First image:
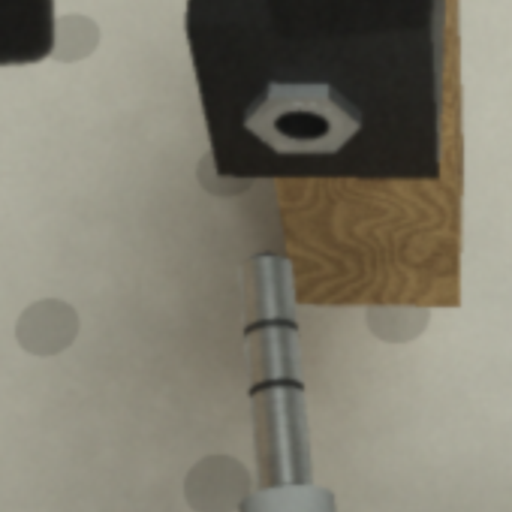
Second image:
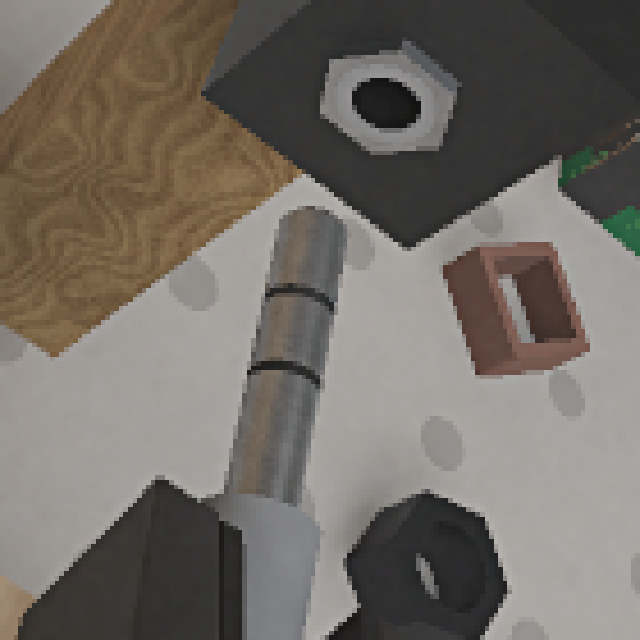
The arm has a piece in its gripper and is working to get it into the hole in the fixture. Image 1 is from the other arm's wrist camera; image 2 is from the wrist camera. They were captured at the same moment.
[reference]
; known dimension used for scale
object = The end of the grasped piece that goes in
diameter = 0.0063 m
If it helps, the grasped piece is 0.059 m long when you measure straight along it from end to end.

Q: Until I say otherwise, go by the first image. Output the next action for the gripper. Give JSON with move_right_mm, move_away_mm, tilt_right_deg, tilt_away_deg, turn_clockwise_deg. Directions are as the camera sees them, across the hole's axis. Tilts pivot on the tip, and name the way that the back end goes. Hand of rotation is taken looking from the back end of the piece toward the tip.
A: {"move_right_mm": 3.2, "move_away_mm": -0.5, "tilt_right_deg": -9, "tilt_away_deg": -2, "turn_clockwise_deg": 0}
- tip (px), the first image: (264, 260)
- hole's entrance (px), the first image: (302, 125)
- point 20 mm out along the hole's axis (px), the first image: (291, 268)
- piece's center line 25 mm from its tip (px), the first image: (282, 459)
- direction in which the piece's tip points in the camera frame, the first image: [-0.12, -0.86, 0.49]
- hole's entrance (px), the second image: (386, 104)
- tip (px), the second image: (315, 221)
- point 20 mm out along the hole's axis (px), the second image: (340, 249)
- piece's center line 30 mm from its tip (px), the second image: (256, 523)
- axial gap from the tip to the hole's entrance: 19.0 mm
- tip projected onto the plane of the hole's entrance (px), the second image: (360, 84)
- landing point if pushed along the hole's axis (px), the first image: (275, 125)
